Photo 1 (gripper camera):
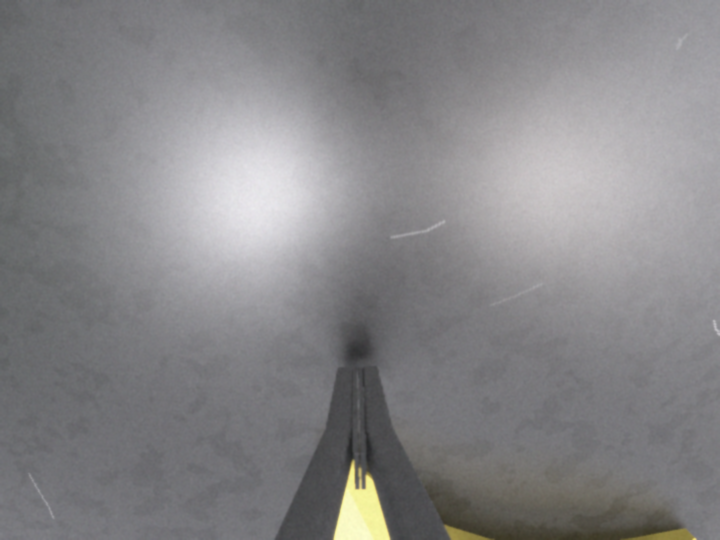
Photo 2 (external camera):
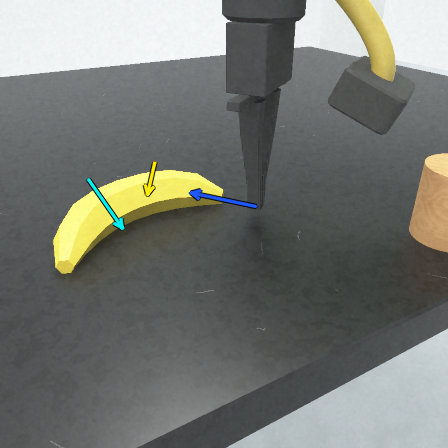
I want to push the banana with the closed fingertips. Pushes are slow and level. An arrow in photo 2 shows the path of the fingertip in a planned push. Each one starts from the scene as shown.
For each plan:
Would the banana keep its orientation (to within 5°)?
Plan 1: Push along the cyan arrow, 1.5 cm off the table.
No
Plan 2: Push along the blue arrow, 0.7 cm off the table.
No
